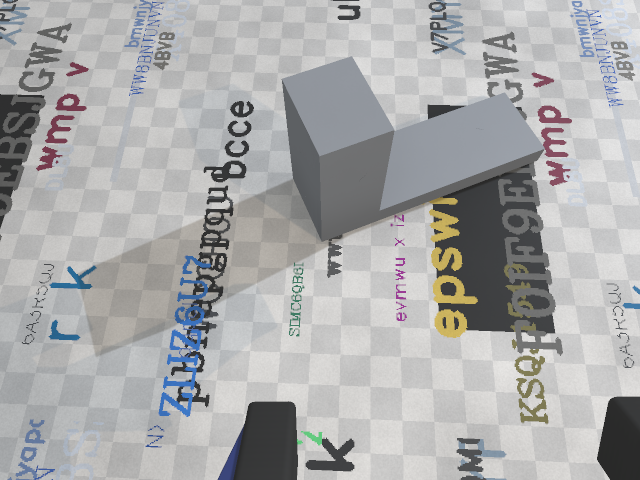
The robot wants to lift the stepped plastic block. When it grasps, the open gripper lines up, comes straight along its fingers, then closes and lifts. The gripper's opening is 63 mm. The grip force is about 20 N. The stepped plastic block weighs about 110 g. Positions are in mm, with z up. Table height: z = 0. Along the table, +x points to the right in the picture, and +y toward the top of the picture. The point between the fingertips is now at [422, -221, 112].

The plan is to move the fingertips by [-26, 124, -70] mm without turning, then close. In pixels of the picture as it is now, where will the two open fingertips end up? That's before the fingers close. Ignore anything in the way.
[250, 140] and [397, 138]

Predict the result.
It's held firmly, and lifts cleanly.

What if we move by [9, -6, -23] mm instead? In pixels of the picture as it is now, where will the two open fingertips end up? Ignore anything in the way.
[337, 466] and [597, 463]

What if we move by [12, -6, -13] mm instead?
[351, 468] and [633, 464]

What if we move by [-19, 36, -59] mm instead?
[252, 336] and [439, 333]

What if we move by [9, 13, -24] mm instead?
[338, 389] and [582, 385]

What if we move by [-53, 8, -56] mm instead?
[135, 421] and [337, 418]
